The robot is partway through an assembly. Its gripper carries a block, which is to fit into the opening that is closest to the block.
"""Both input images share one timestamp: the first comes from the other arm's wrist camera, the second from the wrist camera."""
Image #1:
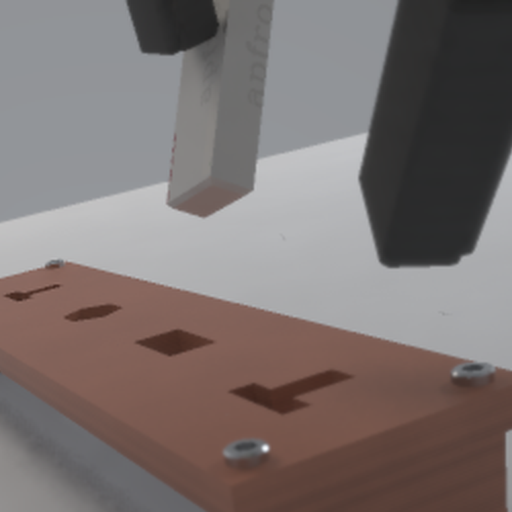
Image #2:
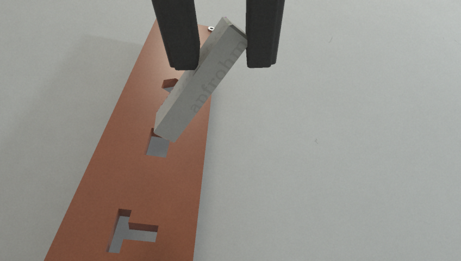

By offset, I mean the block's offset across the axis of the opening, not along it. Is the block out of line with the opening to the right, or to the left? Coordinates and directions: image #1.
right
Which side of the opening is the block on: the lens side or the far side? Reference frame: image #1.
the lens side
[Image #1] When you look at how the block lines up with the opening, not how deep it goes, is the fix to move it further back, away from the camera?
Yes
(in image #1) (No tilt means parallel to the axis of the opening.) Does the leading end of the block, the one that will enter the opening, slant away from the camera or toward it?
toward
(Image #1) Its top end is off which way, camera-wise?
Away from the camera.
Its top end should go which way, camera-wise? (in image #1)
Toward the camera.
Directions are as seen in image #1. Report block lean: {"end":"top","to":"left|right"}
{"end":"top","to":"right"}
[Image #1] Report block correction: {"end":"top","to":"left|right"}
{"end":"top","to":"left"}
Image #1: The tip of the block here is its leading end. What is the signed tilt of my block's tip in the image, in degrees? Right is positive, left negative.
-14.9°
